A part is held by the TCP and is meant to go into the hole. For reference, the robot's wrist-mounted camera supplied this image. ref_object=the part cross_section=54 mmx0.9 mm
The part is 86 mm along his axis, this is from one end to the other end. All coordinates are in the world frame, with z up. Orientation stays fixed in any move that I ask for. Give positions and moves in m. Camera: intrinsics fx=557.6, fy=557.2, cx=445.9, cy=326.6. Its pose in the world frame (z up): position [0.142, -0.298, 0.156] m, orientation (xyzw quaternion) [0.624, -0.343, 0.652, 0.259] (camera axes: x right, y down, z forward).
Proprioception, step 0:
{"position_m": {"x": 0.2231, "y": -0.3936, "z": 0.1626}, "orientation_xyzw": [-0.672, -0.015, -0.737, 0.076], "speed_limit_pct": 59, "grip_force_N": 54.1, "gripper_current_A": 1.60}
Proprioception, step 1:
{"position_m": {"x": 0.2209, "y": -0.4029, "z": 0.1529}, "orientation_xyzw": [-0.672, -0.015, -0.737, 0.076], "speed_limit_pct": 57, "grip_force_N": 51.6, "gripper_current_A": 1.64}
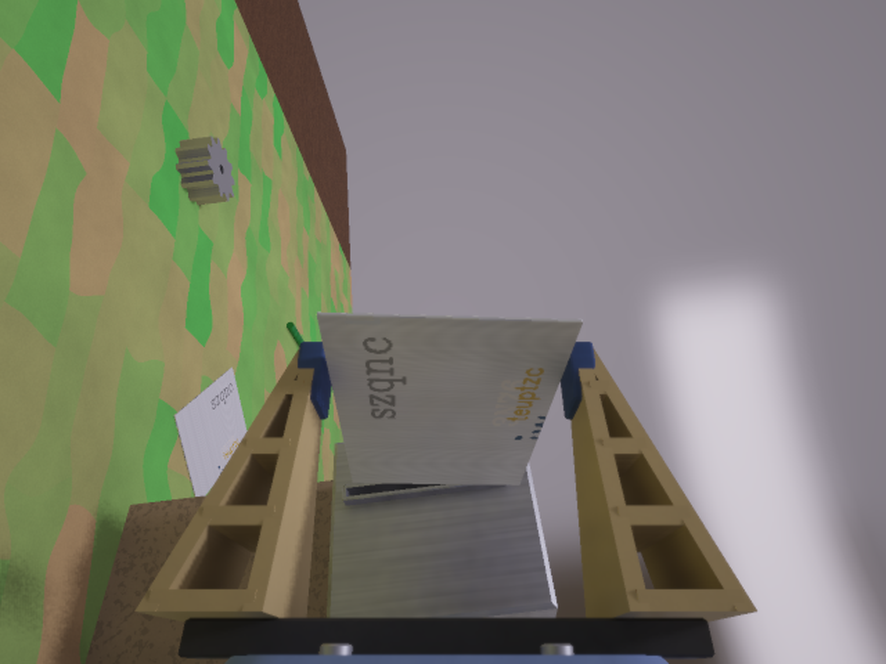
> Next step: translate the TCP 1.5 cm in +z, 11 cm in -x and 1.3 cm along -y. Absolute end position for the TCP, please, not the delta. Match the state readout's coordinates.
{"x": 0.1109, "y": -0.4159, "z": 0.1679}

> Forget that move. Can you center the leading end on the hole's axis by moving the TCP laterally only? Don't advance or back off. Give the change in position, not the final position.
{"x": 0.0083, "y": 0.0000, "z": -0.0057}
